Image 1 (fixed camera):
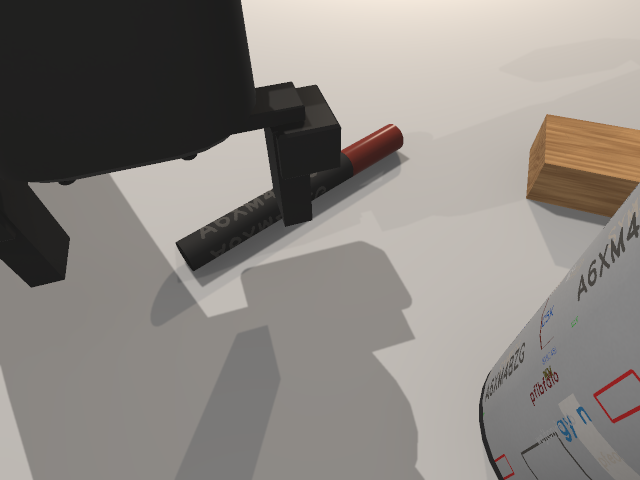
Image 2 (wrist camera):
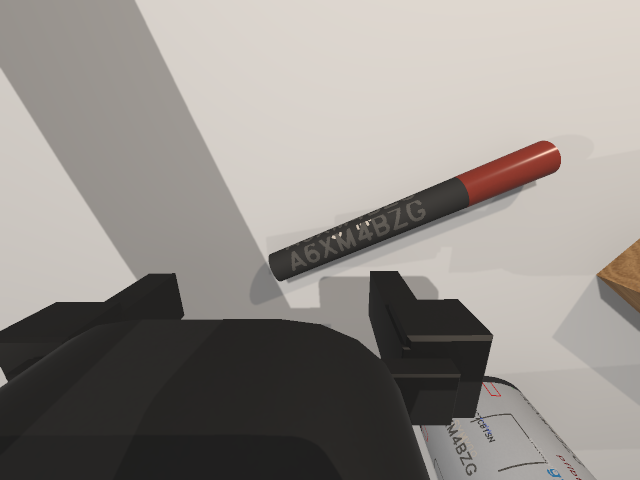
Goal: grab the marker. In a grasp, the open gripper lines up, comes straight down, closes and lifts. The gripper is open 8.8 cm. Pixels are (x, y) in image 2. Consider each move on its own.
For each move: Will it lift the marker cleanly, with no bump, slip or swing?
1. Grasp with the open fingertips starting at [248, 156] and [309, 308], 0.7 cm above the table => Yes.
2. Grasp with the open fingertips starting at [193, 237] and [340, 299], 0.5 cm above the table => No.
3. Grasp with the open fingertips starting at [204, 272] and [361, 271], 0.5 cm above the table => No.
